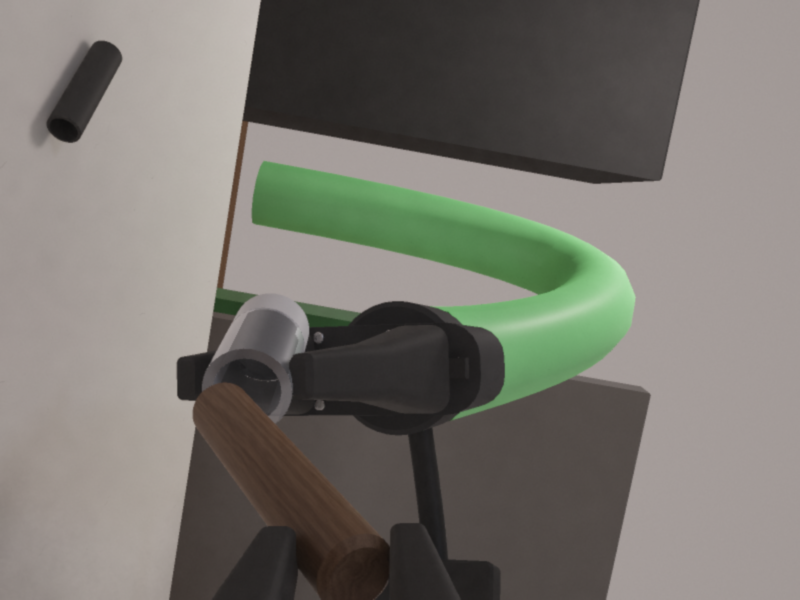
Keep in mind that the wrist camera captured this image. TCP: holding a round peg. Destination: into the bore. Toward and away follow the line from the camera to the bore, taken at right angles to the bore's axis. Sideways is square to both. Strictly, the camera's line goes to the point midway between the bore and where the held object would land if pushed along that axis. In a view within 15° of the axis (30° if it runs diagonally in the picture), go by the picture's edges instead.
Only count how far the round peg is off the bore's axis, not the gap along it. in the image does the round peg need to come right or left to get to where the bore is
right
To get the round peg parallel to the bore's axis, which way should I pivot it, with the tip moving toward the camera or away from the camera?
Toward
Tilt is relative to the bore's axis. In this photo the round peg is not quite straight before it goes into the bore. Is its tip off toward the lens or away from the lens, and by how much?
Away from the lens, 13°
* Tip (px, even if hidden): [219, 408]
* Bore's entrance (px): [246, 390]
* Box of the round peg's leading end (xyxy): [197, 386, 241, 429]
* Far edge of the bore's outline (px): [234, 419]
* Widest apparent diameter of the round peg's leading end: 46 px
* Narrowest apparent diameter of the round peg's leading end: 40 px
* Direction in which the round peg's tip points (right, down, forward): [-0.46, -0.25, 0.85]
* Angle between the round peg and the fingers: 27°
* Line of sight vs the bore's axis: 25°
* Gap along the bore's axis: 13 mm
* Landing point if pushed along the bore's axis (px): [227, 390]
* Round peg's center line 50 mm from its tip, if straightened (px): [181, 492]
